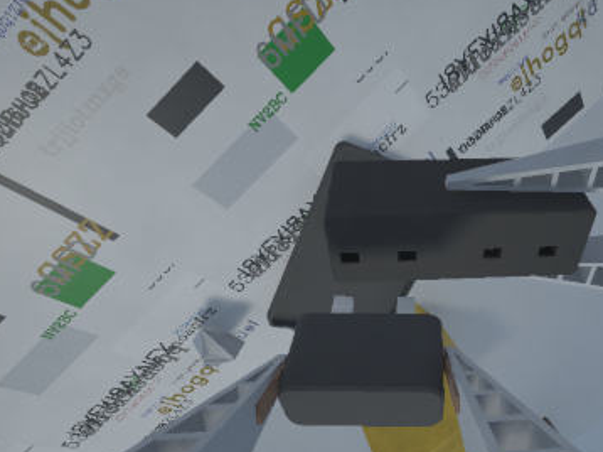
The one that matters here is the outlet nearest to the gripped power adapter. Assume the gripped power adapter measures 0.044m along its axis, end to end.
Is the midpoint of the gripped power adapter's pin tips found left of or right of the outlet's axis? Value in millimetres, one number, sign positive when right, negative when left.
-0.8
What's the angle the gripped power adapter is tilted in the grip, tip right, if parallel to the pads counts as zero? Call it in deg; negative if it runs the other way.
+4.1
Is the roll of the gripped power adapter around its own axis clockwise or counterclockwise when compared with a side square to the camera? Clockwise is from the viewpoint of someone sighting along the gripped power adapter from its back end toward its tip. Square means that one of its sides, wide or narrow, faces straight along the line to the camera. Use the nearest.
Counterclockwise
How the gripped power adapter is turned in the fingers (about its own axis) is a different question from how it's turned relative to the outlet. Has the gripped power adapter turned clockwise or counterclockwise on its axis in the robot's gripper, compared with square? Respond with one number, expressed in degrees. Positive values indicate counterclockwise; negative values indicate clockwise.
0.0
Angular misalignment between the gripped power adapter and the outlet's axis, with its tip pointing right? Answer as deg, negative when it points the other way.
+4.1
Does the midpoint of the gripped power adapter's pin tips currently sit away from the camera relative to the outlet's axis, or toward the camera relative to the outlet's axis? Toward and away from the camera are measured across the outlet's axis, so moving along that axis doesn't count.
Away
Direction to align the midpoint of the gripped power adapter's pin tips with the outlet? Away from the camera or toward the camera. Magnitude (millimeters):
Toward, 2.3 mm
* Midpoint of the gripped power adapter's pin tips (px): (375, 299)
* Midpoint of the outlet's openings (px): (378, 257)
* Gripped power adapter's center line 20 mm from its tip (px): (370, 344)
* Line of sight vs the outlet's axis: 39.2°
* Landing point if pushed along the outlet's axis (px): (376, 261)
